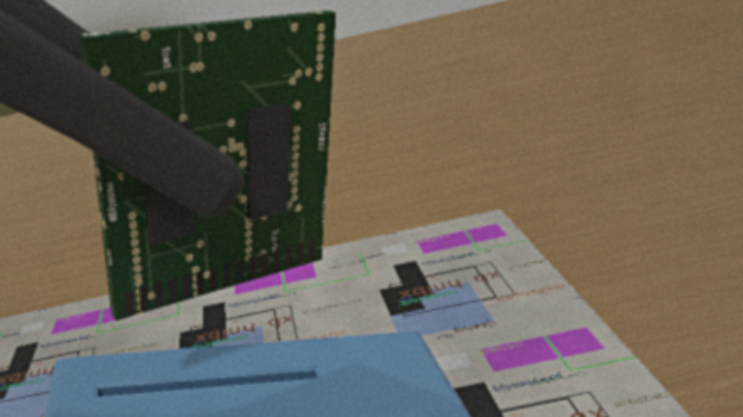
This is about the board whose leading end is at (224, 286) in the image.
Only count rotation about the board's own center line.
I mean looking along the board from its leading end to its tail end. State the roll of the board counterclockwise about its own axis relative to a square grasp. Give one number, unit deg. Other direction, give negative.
-23
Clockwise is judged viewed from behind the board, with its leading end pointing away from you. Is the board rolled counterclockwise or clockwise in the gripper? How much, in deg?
Counterclockwise, 23°
